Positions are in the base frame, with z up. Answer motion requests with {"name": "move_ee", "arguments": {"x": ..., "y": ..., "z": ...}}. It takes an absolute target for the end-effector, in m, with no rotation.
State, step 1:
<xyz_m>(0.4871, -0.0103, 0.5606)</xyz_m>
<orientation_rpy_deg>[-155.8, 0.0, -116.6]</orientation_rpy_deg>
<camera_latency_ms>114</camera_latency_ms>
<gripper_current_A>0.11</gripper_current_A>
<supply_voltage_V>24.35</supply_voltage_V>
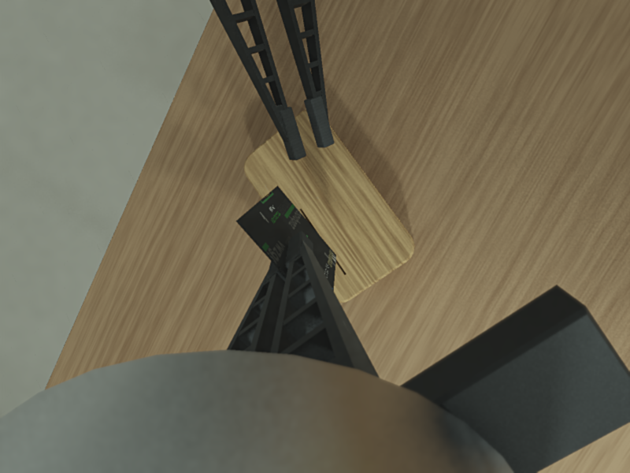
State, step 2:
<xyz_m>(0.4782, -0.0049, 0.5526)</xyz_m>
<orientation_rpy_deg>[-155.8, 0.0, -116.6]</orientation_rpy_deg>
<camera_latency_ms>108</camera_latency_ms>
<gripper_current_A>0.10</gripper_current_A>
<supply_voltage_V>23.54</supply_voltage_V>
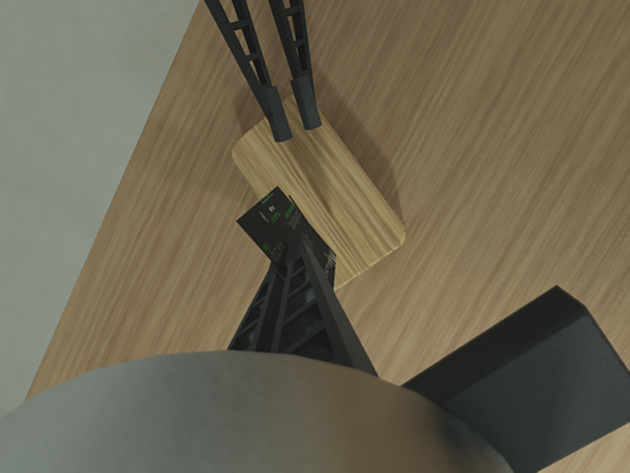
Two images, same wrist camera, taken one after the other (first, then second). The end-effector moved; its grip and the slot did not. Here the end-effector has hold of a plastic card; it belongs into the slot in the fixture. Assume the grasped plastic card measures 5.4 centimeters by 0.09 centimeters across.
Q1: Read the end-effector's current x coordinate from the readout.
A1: 0.4782
